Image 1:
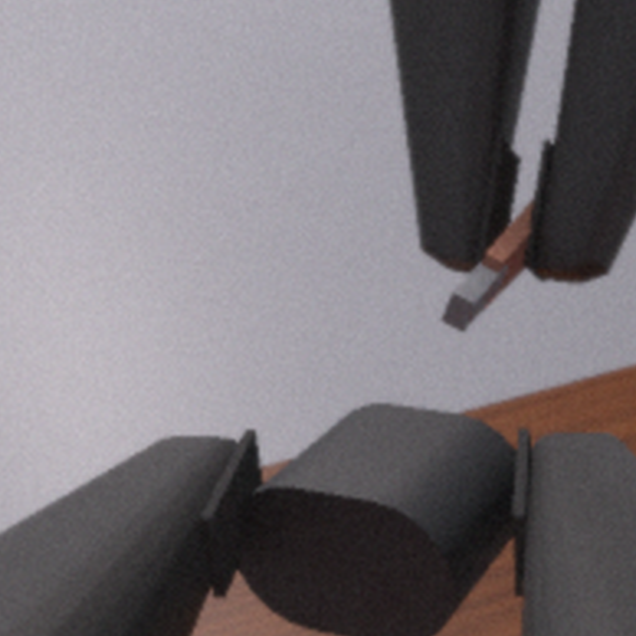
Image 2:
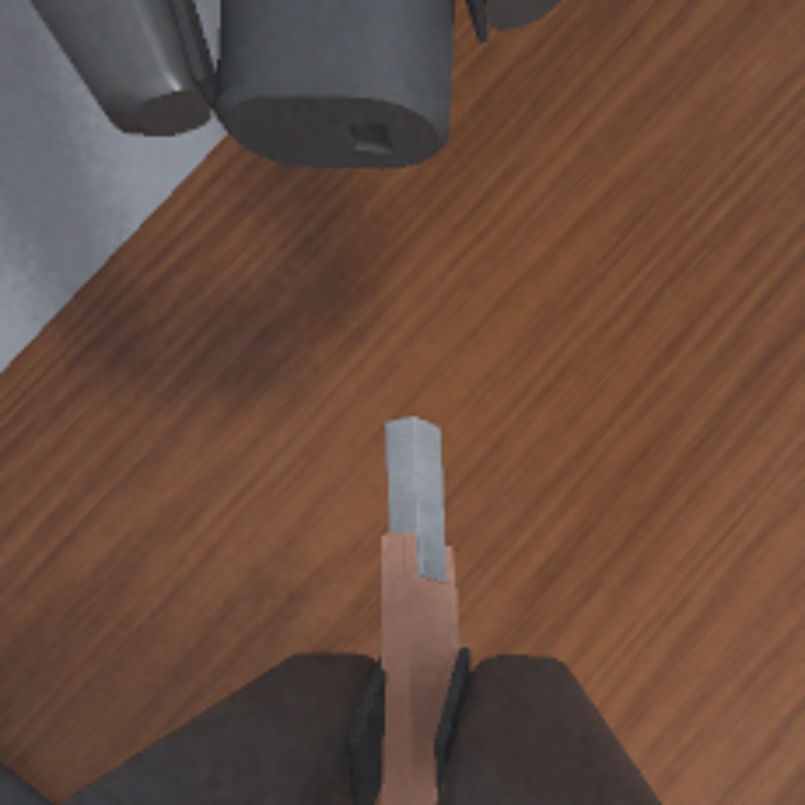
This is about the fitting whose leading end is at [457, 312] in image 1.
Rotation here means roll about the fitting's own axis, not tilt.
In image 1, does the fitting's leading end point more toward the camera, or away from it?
toward
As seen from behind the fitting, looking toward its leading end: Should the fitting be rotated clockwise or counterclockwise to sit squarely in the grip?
clockwise
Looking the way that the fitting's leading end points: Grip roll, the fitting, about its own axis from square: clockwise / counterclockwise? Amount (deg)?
counterclockwise, 25°
